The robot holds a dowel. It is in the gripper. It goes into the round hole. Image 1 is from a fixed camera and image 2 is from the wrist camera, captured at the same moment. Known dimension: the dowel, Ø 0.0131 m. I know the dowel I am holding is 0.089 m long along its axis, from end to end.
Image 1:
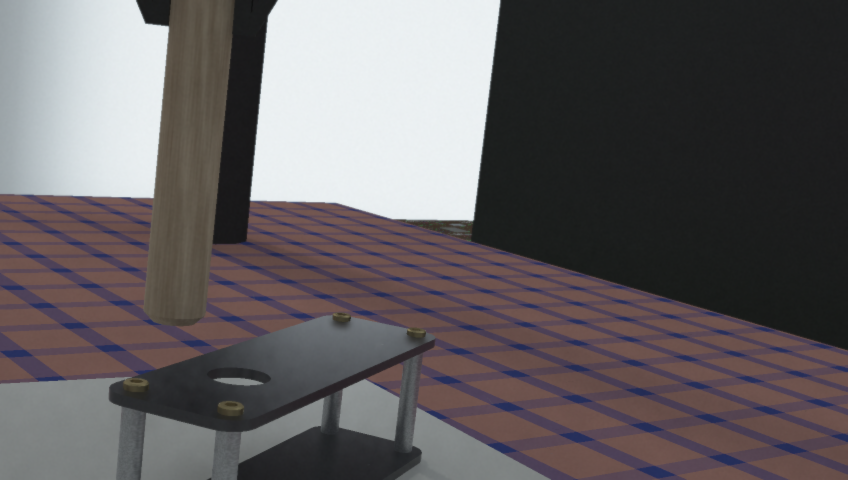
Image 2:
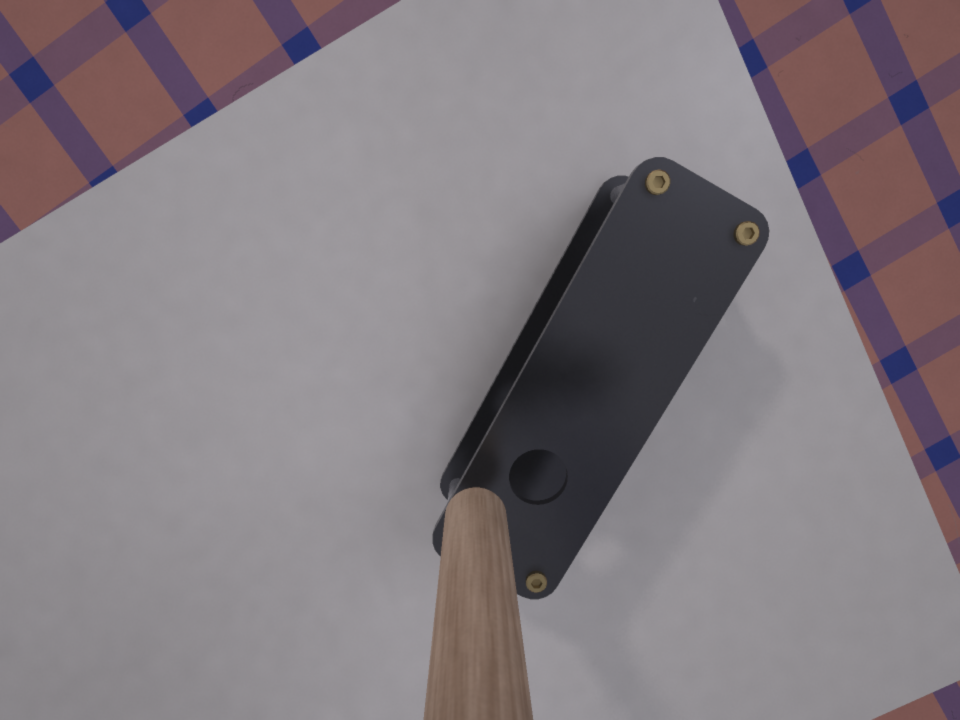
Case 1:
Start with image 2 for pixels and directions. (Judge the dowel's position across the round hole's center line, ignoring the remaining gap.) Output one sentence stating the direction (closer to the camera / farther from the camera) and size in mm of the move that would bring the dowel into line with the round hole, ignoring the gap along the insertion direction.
Move it 1.1 mm closer to the camera.

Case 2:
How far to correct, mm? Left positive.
-15.1 mm

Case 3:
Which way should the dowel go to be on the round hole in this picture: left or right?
right
